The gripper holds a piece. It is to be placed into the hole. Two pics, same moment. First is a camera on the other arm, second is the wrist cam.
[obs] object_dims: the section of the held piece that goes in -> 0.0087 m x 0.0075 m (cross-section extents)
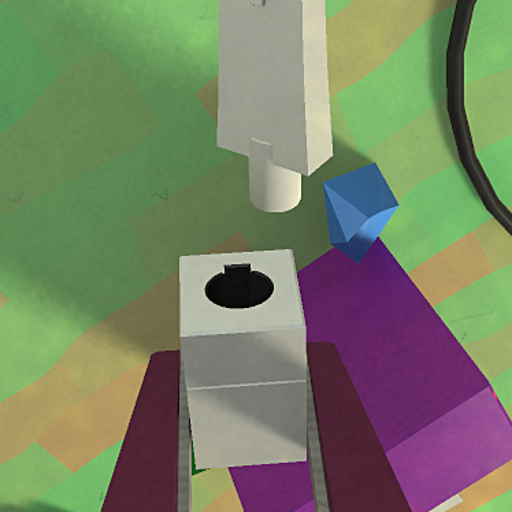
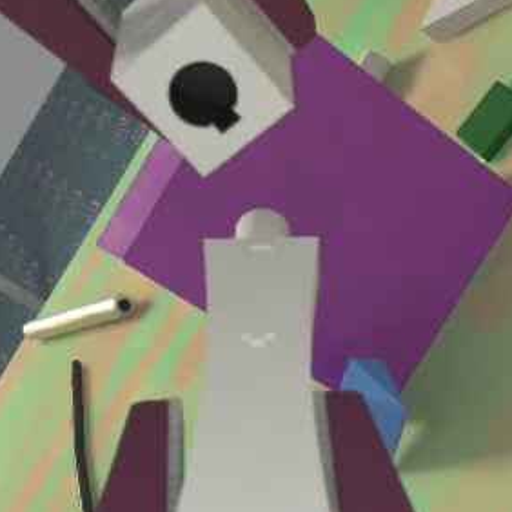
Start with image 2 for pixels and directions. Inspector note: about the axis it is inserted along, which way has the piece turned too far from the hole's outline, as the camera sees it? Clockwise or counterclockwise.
clockwise

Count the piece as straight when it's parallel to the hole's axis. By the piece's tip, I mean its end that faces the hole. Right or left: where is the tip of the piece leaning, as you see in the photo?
right

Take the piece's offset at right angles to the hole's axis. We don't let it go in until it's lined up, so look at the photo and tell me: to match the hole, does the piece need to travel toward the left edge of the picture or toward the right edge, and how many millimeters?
Toward the left edge, 7.9 mm

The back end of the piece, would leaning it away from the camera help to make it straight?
Yes

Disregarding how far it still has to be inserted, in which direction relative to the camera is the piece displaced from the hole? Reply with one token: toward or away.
away
